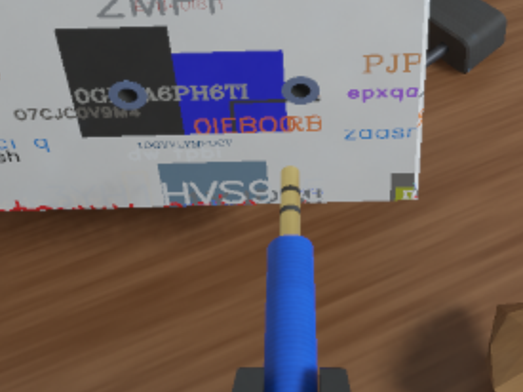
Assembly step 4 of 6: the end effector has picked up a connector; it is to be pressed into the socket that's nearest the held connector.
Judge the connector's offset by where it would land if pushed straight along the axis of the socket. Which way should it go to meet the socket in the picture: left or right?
Right
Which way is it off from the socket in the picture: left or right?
Left
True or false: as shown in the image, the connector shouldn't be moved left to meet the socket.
True
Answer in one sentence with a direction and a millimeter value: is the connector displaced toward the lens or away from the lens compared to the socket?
It is displaced 1.3 mm toward the lens.
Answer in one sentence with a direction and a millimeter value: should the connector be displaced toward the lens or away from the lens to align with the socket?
It should be displaced 1.3 mm away from the lens.
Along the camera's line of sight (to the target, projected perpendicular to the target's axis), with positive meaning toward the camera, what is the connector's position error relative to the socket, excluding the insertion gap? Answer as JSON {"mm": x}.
{"mm": 1.3}
